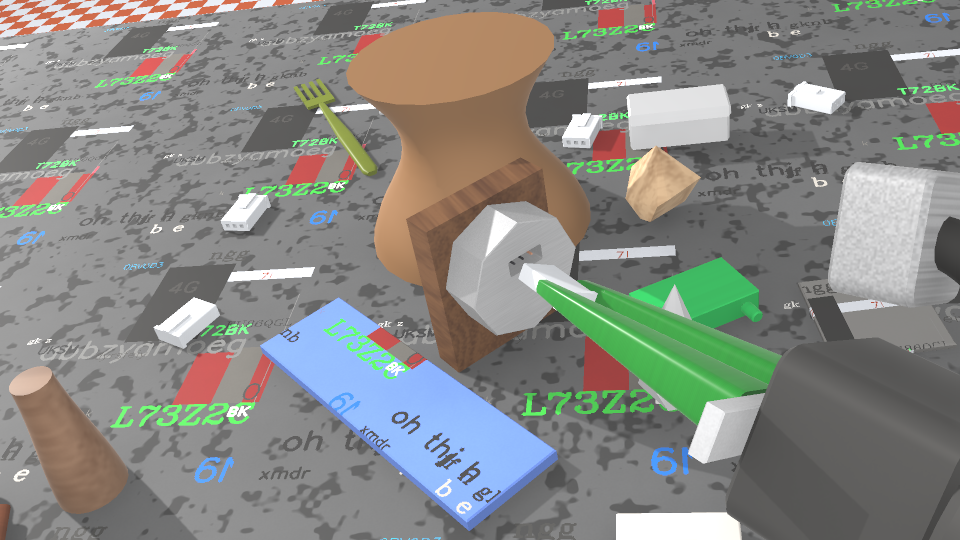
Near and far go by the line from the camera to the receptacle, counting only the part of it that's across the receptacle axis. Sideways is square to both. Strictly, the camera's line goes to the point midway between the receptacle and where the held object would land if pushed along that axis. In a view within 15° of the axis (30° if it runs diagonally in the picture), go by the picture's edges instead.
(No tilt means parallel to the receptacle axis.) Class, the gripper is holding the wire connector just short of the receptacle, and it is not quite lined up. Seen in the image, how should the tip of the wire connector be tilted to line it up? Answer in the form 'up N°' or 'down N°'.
down 3°

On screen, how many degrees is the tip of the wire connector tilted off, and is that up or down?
3°, up

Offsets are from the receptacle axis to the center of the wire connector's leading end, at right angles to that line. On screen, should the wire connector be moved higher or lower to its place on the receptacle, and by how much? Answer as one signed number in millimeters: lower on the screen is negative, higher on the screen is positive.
+2 mm

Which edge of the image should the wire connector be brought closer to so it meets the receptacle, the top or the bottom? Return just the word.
top

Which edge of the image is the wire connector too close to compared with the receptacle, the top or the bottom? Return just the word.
bottom

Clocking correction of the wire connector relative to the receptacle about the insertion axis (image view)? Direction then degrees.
CCW 32 deg
